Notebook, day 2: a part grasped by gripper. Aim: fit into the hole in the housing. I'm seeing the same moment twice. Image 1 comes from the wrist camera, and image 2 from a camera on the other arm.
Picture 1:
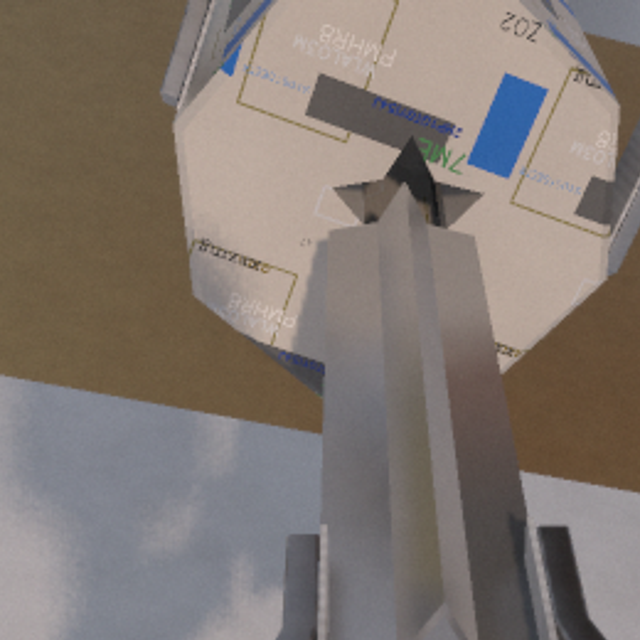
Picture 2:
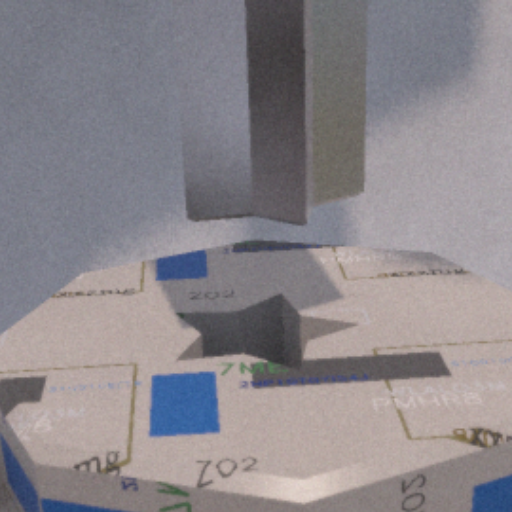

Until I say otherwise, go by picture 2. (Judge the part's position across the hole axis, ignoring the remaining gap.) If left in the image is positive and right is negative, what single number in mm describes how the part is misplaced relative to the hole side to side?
-1.7 mm

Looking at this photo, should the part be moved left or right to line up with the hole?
It should be moved left.
